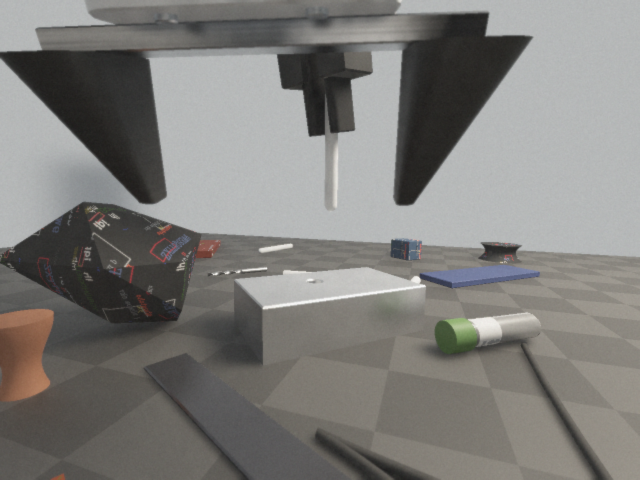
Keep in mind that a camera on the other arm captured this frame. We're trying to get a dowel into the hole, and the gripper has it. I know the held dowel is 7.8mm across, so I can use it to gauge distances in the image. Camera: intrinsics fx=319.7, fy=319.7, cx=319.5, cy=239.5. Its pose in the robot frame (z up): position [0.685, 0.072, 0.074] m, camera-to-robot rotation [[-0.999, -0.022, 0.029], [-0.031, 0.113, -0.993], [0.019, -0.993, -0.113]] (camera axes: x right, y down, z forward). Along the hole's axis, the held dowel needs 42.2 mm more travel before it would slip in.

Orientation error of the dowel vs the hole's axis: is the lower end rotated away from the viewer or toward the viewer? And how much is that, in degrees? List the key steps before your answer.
If it were straight, the dowel would be seen about 89° from end-on
It's seen about 80° from end-on
Its top leans 89 - 80 = 9° toward the viewer, so its lower end points away from the viewer
Answer: Away, 9°
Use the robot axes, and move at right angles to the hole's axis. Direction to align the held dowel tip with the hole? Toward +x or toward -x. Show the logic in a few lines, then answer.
Move to the right ≈ -9.1 mm, along [-1.00, -0.02, 0.00]
Move away from the viewer ≈ -12.0 mm, along [0.02, -1.00, 0.00]
x: -9.1 × -1.0 + -12.0 × 0.02 = 8.9 mm
Answer: +x
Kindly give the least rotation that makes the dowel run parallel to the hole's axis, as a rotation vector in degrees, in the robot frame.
[9, -1, 0]
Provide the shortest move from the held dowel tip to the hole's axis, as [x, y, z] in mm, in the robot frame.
[8.8, 12.2, 0.0]
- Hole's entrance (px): (314, 281)
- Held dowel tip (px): (330, 211)
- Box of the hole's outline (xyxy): [306, 279, 322, 283]
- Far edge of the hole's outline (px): (314, 279)
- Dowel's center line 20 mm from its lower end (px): (331, 178)
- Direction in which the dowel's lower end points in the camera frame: [0.00, 0.96, 0.27]
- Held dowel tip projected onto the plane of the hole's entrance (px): (329, 276)
